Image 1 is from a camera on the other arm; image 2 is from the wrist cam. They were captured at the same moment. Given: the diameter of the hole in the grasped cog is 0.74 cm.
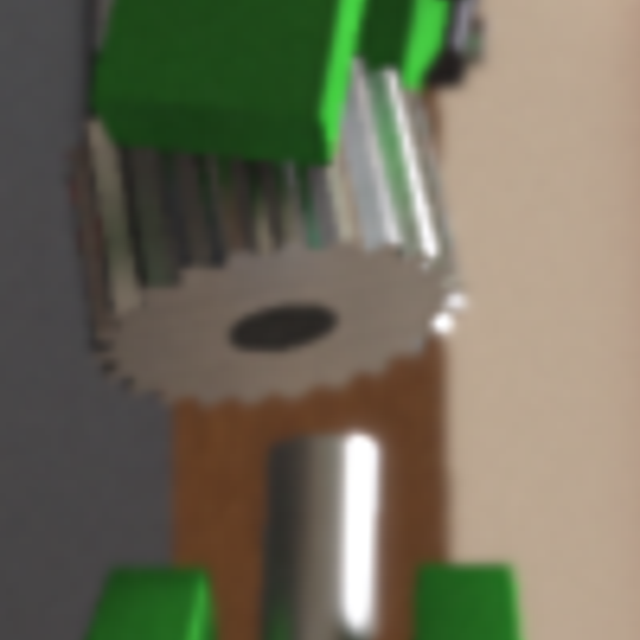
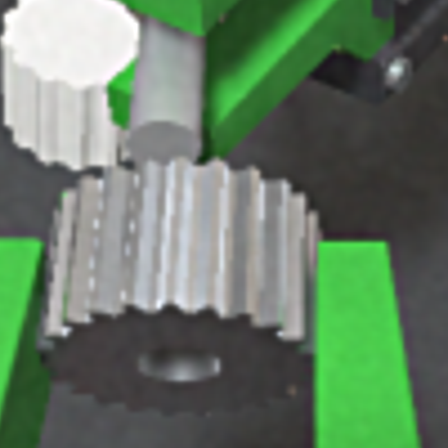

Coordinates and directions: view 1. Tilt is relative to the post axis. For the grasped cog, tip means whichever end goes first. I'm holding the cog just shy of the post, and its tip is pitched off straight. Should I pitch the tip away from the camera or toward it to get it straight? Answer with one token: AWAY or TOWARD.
AWAY

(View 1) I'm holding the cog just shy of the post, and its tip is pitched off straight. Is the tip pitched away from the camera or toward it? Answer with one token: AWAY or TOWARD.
TOWARD

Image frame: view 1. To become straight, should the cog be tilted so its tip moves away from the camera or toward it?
It should be tilted so its tip moves away from the camera.

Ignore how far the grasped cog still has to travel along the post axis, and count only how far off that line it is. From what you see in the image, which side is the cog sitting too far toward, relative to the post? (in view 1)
The left

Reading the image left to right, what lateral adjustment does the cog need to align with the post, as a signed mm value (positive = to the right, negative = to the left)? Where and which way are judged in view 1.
+2.9 mm

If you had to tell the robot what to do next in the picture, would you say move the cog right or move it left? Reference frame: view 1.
I'd say move it right.

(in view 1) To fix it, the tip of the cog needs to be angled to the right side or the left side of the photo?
It needs to be angled to the left side.

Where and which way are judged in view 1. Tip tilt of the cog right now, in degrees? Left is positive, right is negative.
-12°

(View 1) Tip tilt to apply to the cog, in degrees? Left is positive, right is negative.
+12°

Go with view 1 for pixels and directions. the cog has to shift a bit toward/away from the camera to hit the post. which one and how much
away, 2.2 mm
